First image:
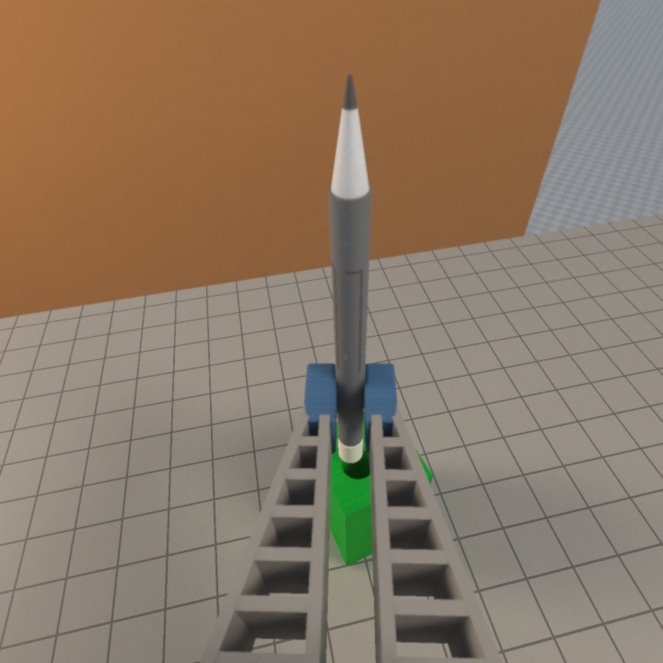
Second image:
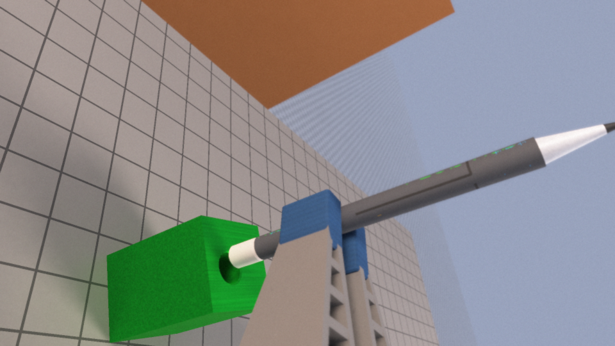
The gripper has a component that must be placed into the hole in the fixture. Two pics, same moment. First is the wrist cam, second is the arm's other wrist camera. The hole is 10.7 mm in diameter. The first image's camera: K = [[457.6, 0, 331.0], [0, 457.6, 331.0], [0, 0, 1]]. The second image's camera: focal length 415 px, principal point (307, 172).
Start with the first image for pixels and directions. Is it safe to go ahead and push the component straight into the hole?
Not yet. Move the component 2 mm right and 2 mm toward the camera. Then guide it straight in.
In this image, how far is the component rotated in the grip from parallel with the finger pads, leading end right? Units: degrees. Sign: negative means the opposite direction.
0
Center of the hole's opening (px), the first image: (357, 463)
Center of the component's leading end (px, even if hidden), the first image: (350, 453)
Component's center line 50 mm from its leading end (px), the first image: (350, 353)
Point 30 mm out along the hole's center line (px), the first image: (359, 411)
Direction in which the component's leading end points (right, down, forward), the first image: [0.03, 0.68, 0.73]
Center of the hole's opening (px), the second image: (230, 267)
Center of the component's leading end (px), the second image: (234, 257)
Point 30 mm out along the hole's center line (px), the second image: (305, 241)
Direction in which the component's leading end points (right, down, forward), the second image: [-0.84, 0.35, 0.41]
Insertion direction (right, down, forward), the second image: [-0.84, 0.36, 0.41]
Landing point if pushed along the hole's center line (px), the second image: (226, 260)
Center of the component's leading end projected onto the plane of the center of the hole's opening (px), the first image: (350, 458)
